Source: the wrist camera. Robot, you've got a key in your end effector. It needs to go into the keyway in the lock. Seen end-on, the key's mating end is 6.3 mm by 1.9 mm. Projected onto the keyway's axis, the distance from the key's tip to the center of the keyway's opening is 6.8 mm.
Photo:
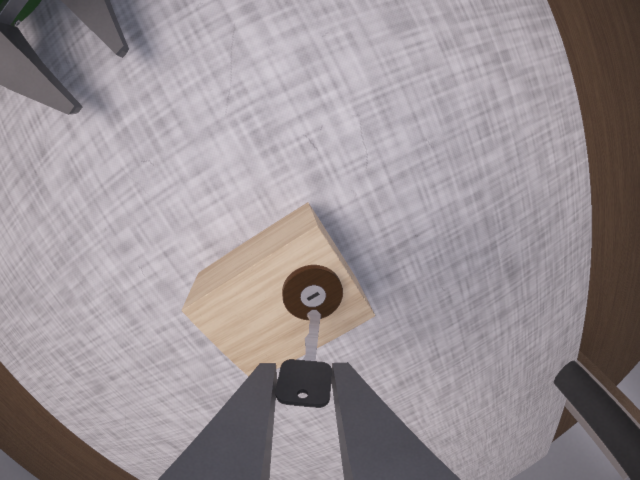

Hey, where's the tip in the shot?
[314, 311]

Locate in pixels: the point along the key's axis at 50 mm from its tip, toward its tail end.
[302, 400]

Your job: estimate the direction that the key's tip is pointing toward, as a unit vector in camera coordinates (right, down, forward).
[0.08, -0.47, 0.88]

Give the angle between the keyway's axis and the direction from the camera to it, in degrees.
33 degrees

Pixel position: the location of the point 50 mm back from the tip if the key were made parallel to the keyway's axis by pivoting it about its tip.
[331, 390]

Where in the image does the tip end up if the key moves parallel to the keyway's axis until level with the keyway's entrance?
[312, 303]

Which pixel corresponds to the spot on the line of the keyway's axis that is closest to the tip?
[314, 303]

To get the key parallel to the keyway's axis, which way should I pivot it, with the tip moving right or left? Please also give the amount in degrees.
Left, 13 degrees

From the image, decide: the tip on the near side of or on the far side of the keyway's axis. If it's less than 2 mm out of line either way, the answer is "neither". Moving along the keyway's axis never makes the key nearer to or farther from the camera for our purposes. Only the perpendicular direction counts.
Far side

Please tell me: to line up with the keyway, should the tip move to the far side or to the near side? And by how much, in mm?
Near side, 4 mm

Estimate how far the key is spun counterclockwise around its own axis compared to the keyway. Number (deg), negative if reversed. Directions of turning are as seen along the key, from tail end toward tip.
-32

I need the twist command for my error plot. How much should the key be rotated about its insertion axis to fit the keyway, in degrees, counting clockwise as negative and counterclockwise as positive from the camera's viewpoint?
32°

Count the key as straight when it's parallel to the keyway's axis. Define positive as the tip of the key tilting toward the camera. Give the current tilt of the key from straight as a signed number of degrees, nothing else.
5
